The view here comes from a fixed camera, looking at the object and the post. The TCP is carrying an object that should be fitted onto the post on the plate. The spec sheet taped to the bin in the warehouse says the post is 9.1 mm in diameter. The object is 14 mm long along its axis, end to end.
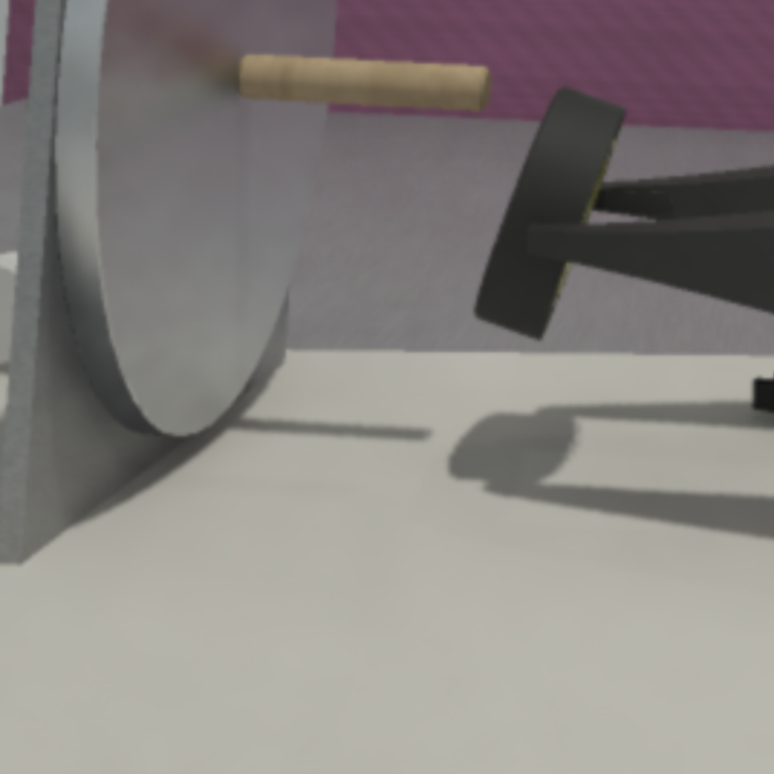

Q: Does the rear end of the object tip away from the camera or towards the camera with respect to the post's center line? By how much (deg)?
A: 6° away
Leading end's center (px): (517, 199)
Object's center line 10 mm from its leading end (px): (563, 216)
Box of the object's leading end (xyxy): [472, 84, 561, 316]
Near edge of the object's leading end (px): (507, 205)
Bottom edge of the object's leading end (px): (473, 316)
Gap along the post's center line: 7.6 mm
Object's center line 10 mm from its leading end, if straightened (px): (566, 202)
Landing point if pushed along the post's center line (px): (481, 197)
